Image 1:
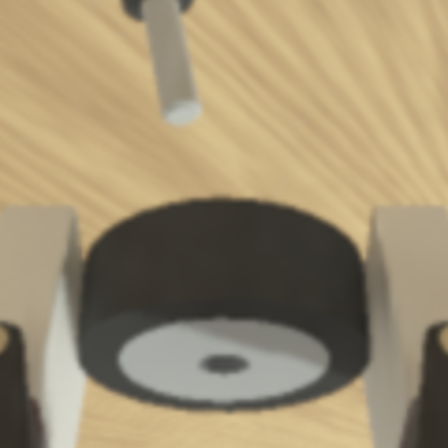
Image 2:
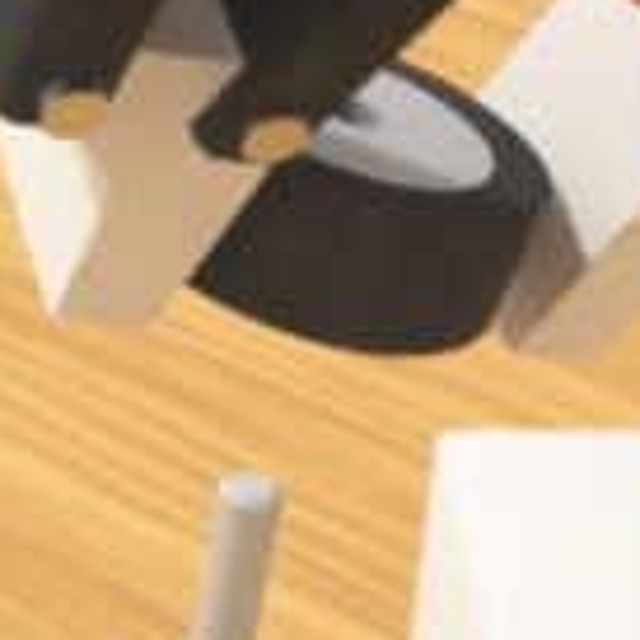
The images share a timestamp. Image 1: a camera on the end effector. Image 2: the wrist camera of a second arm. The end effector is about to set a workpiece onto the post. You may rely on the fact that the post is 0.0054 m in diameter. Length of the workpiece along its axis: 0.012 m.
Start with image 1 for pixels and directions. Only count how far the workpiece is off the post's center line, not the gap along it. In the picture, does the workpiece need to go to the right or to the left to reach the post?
It needs to go to the left.
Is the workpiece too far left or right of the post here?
right
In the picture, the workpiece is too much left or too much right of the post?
Too much right
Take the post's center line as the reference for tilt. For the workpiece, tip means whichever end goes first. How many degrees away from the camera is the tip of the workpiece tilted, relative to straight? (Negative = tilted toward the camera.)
5°
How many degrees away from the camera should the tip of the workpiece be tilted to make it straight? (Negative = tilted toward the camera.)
-5°
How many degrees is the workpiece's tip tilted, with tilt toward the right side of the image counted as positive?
11°
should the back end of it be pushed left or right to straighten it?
right
